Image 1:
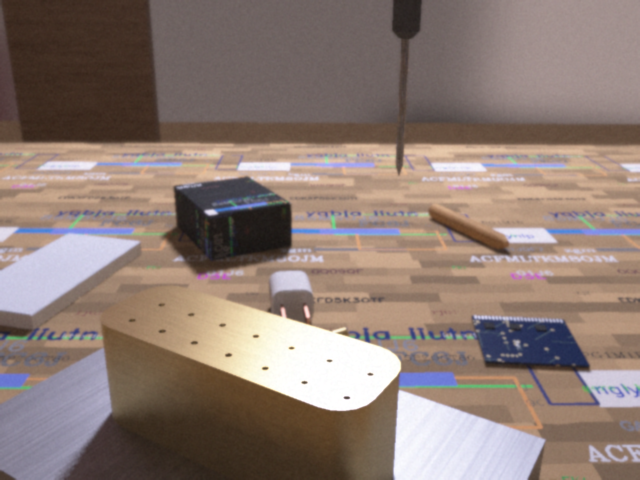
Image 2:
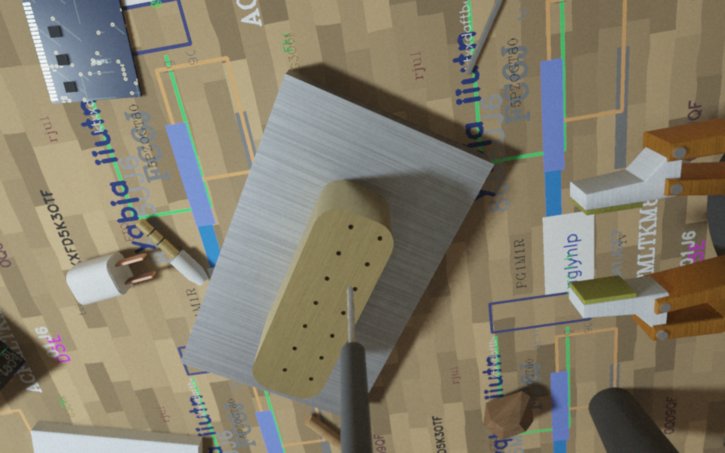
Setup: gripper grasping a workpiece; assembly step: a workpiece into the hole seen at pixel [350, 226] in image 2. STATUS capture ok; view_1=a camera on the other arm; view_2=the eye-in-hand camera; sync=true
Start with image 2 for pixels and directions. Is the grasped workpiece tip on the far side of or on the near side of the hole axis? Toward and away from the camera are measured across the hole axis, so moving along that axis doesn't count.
near side

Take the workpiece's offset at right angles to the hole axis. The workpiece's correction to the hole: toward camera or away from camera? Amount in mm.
Away from camera, 5.8 mm.

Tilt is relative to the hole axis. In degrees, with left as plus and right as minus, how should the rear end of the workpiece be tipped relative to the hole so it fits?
+2.1°

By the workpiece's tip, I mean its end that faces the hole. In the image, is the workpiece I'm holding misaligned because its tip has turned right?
No
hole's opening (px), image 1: x=370, y=374
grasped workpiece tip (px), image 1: x=398, y=175
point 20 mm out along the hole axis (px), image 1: x=372, y=319
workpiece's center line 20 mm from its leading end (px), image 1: x=402, y=105
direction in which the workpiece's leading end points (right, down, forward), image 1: [0.00, 0.92, 0.39]
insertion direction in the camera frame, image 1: [-0.01, 0.93, 0.36]
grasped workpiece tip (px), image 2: x=350, y=285
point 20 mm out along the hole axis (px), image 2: x=350, y=244
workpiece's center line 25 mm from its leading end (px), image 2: x=351, y=324
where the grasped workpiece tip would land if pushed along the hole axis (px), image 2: x=352, y=215
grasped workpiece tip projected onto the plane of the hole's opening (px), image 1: x=388, y=377
